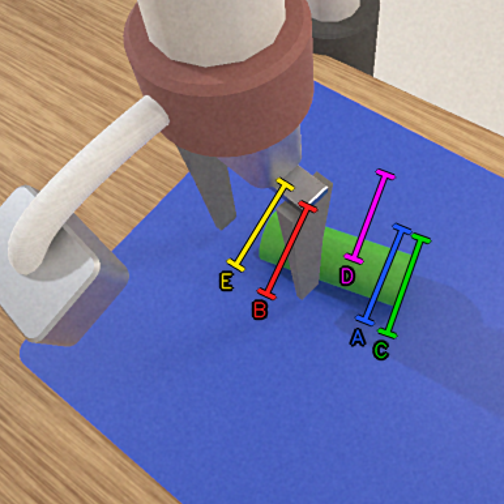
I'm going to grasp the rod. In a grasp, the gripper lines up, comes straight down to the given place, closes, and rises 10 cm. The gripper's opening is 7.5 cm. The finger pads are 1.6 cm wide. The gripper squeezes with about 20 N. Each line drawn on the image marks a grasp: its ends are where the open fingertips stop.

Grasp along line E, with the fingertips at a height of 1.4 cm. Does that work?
No
